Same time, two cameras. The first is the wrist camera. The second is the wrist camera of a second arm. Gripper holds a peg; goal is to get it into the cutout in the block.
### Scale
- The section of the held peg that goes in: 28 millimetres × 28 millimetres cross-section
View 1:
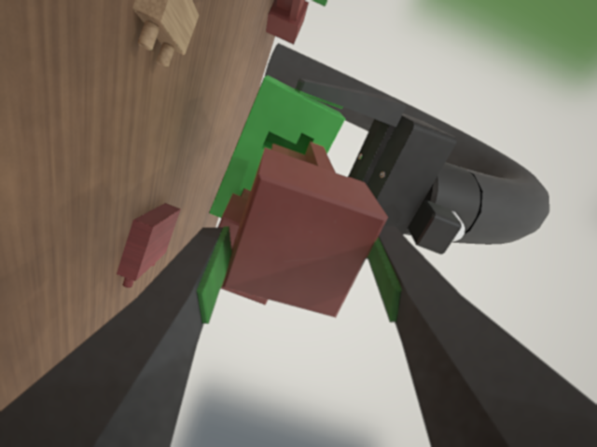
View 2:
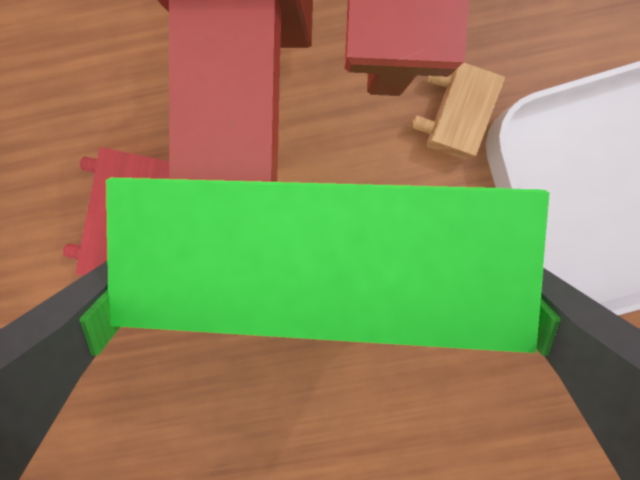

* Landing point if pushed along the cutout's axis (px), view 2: [388, 190]
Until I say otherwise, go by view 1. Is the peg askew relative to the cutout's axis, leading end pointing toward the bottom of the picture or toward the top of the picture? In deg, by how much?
0 degrees
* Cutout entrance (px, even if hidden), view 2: [379, 190]
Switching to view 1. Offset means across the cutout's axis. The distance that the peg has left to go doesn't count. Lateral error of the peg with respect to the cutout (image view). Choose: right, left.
Right
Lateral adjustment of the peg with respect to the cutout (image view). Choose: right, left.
Left
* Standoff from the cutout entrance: 29.4 mm
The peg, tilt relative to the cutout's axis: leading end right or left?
Left
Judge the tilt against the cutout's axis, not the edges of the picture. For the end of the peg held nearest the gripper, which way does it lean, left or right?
right
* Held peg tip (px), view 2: [393, 82]
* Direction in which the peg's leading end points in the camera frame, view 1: [-0.04, -0.42, 0.91]
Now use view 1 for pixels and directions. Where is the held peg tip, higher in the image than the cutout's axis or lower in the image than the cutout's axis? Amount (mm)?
0.0 mm
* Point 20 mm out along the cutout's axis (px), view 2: [382, 121]
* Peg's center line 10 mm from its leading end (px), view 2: [395, 44]
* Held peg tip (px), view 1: [292, 160]
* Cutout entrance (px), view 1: [285, 149]
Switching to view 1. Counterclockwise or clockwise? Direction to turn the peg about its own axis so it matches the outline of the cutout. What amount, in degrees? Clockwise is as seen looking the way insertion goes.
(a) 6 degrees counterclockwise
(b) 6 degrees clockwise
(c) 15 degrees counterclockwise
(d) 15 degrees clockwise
b
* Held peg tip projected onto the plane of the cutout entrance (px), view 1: [292, 149]
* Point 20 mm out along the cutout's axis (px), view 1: [284, 156]
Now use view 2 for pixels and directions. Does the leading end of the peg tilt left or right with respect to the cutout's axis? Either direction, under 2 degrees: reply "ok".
ok
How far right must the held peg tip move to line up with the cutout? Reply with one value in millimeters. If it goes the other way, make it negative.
-2.6
